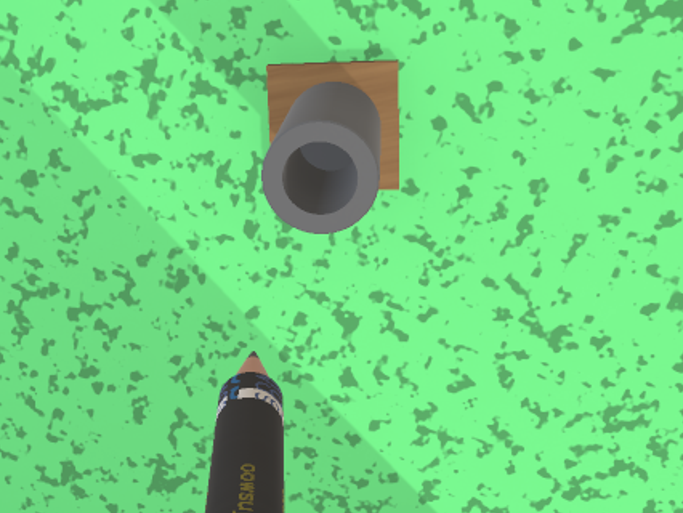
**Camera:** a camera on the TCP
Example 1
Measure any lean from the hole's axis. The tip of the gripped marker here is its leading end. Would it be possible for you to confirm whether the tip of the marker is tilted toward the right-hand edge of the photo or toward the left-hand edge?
It is tilted toward the left-hand edge.
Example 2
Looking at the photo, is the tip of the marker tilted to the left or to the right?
To the left.
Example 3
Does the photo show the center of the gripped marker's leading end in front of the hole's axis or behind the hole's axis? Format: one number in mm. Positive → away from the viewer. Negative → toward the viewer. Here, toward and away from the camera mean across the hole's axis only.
+31.3
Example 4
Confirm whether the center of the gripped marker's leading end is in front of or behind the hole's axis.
Behind
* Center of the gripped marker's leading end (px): (253, 353)
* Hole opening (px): (319, 178)
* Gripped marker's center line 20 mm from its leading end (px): (250, 406)
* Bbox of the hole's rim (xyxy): [282, 141, 357, 214]
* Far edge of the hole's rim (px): (309, 213)
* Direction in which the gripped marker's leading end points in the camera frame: [0.04, -0.32, 0.95]
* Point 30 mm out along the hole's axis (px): (308, 221)
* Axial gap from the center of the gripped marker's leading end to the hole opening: 24.6 mm
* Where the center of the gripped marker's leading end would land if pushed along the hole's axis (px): (268, 305)
